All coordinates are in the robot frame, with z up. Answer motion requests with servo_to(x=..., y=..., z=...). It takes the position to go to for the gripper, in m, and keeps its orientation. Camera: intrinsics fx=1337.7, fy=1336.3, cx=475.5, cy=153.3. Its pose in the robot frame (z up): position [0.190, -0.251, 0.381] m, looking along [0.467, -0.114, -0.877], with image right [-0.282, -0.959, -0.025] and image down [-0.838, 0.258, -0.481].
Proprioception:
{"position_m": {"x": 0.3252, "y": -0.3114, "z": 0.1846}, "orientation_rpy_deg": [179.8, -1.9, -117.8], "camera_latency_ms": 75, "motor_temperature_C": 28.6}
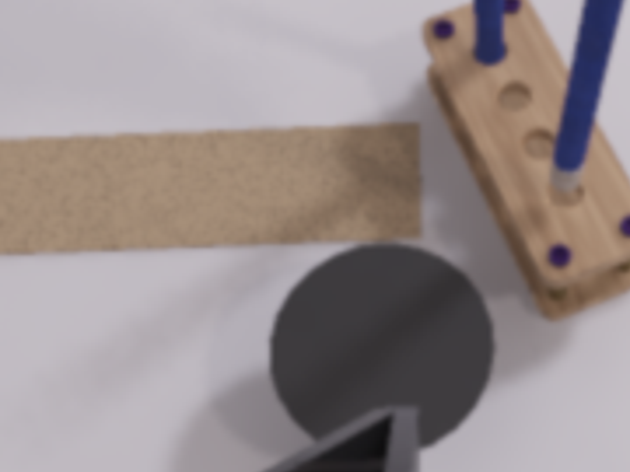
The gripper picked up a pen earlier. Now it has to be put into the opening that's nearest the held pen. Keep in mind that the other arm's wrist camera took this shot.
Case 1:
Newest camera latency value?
75 ms
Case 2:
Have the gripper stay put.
servo_to(x=0.3252, y=-0.3114, z=0.1846)
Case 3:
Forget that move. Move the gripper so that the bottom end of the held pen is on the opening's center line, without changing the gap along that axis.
servo_to(x=0.3253, y=-0.3117, z=0.1846)
